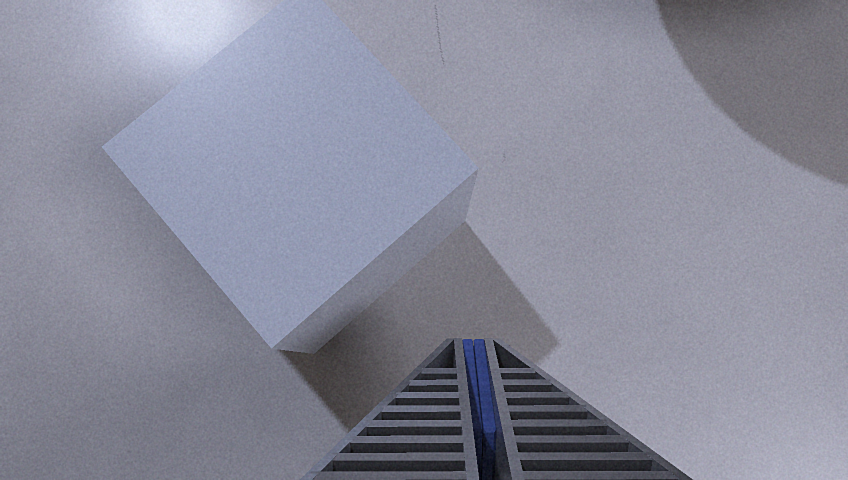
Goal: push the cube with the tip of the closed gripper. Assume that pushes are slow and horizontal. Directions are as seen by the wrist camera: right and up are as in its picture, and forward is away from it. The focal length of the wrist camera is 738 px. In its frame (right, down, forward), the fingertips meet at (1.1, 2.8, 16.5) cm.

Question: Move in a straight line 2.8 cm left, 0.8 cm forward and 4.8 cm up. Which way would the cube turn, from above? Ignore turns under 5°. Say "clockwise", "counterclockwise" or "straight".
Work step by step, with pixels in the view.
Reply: The push goes from (472, 366) to (350, 157).
In the view, it goes mostly up.
The center of mass is at (310, 189). Projected to the push's height, it's at (296, 168).
The push's line passes right of the center of mass.
Pushing up, right of the center of mass, turns it counterclockwise.
Answer: counterclockwise
